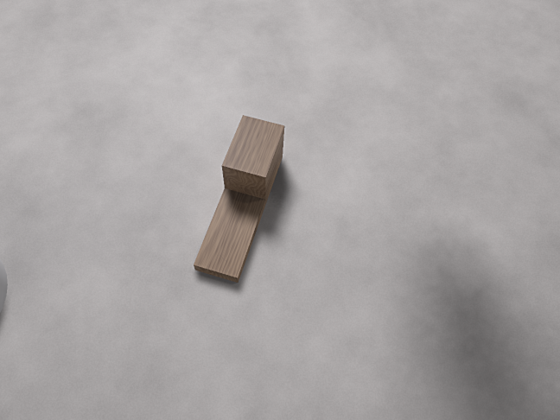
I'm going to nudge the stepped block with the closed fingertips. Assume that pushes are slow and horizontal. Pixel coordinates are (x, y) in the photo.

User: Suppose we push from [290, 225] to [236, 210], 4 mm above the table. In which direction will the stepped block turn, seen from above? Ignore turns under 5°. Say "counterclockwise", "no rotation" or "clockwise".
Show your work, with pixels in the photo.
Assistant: In the photo, it goes mostly left.
The center of mass is at [248, 178]. Projected to the push's height, it's at [248, 187].
The push's line passes below the center of mass.
Pushing left, below the center of mass, turns it clockwise.
Answer: clockwise
